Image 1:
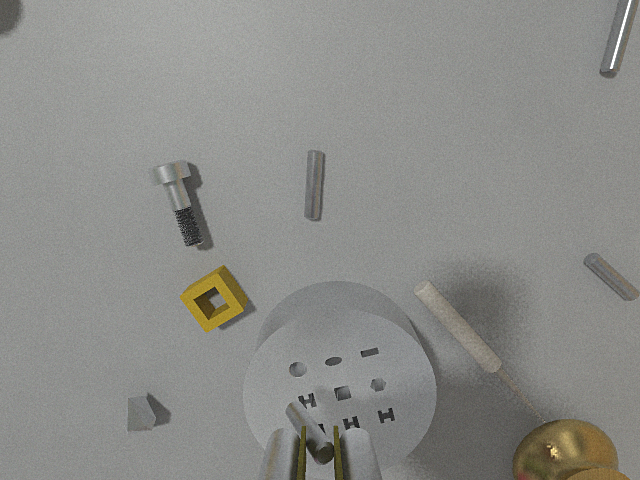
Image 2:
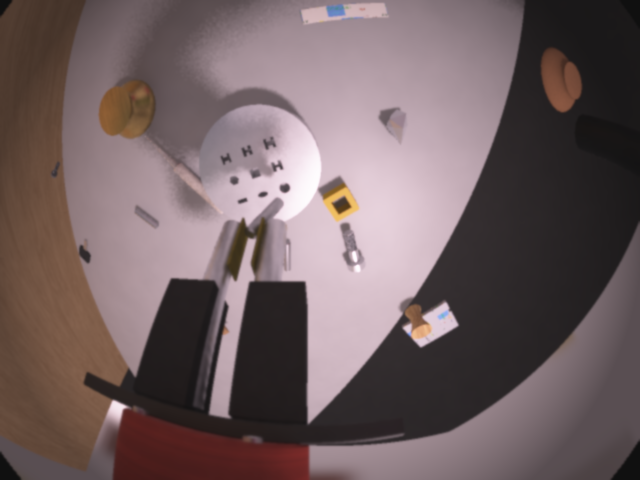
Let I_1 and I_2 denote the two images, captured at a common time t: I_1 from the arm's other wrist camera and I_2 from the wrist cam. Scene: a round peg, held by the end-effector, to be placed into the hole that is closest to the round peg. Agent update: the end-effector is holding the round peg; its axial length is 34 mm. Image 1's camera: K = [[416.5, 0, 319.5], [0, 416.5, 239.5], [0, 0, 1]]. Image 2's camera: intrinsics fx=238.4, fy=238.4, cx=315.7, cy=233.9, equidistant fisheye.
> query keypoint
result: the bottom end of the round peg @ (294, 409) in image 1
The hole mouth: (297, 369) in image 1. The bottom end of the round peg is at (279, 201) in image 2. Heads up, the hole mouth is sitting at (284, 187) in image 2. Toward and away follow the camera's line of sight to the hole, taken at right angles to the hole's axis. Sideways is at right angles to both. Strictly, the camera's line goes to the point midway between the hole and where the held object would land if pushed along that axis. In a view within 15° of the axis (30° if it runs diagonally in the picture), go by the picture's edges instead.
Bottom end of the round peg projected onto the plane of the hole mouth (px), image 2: (284, 187)

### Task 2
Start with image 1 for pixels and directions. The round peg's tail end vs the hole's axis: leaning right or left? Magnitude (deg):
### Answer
19.5° right
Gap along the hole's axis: 30 mm

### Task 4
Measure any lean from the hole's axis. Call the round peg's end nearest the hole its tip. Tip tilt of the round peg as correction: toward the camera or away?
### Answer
As correction, the tip should be tilted 12.7° toward the camera.
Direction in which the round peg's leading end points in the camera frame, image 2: [0.34, -0.59, 0.73]
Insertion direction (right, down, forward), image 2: [-0.01, -0.47, 0.88]
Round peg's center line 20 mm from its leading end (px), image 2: (263, 219)
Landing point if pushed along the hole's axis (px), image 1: (297, 370)

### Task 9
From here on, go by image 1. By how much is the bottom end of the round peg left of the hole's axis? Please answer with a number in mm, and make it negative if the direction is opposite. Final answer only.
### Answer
0
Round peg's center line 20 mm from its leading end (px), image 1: (310, 433)
